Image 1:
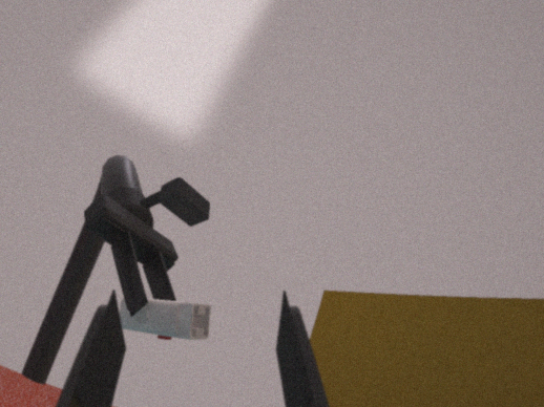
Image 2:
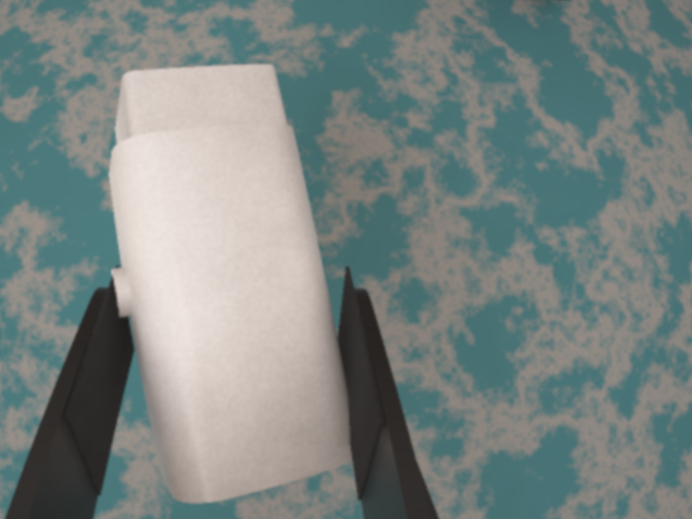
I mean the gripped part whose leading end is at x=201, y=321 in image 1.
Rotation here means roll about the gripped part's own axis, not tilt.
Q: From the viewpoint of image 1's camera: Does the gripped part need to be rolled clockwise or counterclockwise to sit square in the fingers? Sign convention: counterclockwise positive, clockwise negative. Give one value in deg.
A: -17
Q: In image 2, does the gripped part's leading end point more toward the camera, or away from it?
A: away
